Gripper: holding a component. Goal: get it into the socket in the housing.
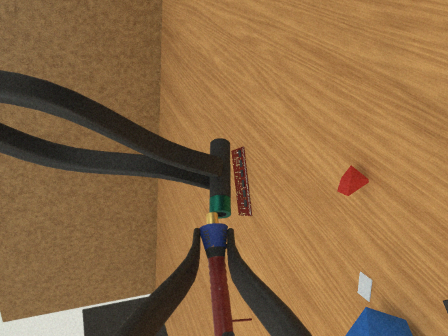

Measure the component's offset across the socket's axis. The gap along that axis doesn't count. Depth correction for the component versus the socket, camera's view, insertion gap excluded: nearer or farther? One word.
farther
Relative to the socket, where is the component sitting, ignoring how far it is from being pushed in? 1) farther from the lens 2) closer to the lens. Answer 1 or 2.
2
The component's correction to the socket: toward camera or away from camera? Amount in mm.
Away from camera, 5 mm.
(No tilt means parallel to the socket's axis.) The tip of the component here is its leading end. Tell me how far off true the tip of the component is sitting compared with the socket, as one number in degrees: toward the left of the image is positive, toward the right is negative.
6°
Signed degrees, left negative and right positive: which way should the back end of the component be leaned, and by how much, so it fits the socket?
-6°
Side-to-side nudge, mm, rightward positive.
4 mm
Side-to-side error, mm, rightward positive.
-4 mm
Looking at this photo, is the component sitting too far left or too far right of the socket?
It's sitting too far left.
